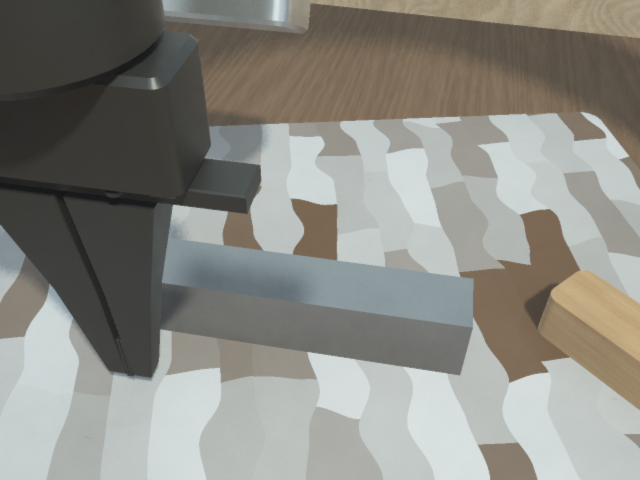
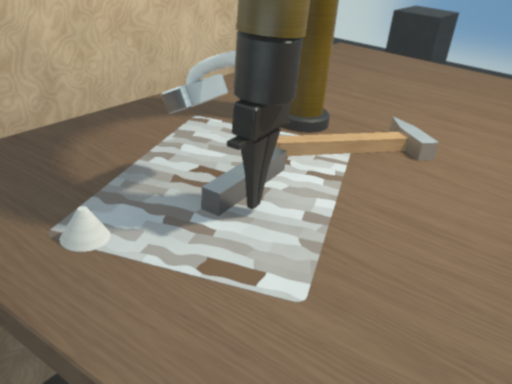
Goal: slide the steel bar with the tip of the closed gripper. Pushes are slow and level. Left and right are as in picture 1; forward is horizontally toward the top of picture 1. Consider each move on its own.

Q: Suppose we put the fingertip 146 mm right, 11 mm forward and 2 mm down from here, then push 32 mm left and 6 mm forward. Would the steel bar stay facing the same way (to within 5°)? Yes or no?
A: Yes

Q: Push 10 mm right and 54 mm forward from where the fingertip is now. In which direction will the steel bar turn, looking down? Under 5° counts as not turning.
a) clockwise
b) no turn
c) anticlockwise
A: a

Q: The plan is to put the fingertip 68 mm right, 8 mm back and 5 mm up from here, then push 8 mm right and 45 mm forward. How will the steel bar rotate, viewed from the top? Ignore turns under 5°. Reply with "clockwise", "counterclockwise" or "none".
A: counterclockwise

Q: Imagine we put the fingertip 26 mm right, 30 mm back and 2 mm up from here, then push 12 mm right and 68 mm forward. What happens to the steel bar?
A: It slides, and turns clockwise by about 15° (seen from above).

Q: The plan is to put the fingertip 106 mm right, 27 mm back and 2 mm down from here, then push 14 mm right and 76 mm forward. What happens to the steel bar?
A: It slides, and turns counterclockwise by about 30° (seen from above).

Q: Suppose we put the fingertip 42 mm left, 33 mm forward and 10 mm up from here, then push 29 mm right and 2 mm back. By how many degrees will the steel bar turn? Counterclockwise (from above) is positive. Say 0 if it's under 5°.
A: 0

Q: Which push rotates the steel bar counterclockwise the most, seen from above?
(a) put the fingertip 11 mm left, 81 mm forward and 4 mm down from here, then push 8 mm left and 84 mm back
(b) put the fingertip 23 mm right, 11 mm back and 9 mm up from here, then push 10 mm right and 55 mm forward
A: (a)

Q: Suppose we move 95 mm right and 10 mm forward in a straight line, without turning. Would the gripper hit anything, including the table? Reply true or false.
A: true

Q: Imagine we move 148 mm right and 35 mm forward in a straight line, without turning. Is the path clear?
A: No.
